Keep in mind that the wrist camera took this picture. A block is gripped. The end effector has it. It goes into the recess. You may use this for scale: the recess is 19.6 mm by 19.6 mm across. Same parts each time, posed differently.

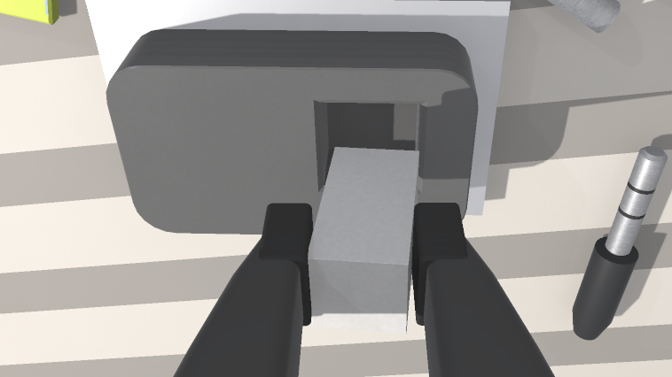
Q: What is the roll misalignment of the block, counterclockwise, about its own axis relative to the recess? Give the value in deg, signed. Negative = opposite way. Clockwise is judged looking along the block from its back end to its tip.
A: 0.8
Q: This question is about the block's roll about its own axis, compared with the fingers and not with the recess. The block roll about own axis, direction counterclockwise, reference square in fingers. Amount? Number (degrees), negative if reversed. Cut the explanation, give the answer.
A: 0.9

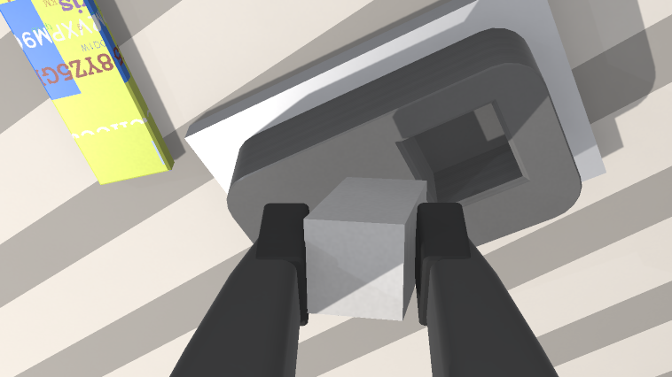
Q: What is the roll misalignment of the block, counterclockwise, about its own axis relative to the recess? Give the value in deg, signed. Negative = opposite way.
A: -24.7
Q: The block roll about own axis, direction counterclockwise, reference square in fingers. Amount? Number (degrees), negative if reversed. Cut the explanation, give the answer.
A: -0.3

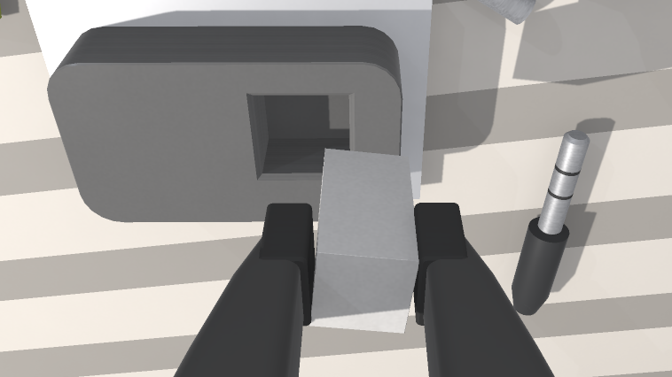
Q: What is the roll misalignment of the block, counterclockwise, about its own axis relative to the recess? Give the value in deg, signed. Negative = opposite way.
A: -6.8
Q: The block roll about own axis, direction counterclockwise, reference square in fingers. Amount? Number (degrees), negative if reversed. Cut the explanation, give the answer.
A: -6.8

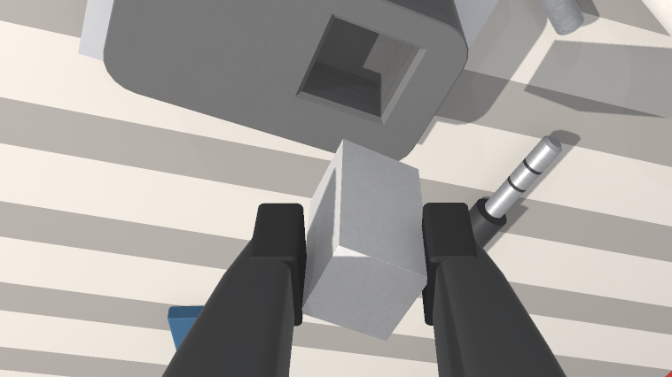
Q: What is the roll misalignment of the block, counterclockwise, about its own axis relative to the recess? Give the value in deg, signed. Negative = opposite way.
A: -1.4
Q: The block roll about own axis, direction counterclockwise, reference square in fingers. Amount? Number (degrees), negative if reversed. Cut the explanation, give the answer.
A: -25.5

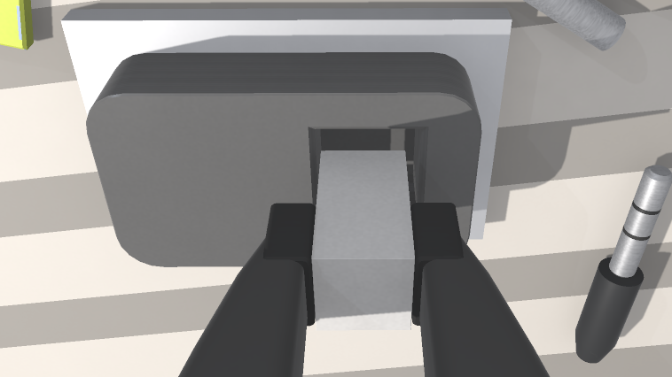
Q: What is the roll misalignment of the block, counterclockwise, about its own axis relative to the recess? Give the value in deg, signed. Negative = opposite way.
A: 0.0
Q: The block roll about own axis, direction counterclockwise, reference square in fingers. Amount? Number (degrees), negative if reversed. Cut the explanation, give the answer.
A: 0.0

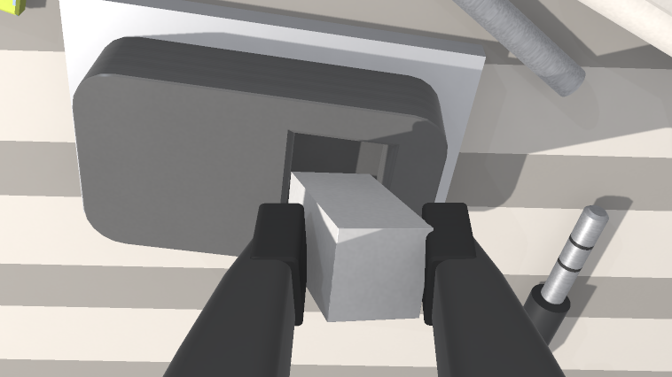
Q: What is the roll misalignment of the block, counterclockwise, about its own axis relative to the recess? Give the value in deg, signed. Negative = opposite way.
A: -1.2
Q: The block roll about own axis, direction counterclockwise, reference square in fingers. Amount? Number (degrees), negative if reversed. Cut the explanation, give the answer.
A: -7.5

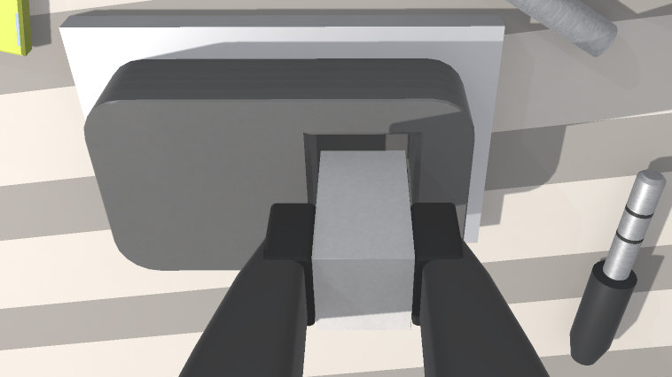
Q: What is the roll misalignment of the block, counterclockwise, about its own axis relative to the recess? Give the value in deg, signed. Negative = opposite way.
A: 0.0
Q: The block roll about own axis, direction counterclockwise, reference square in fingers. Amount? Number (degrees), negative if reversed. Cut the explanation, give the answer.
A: 0.0

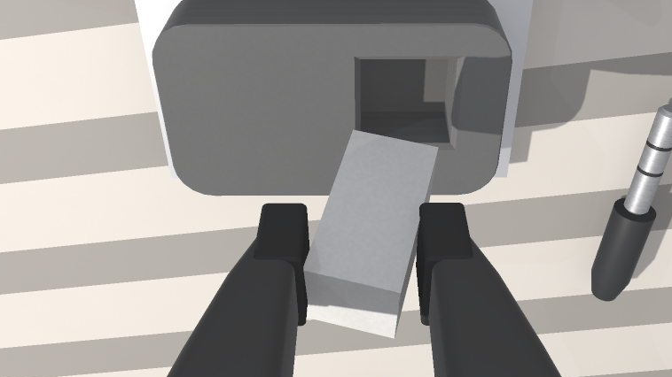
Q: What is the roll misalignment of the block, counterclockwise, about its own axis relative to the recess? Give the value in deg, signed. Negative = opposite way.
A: -3.7
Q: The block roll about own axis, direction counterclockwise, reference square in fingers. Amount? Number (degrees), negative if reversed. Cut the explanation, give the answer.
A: -1.6
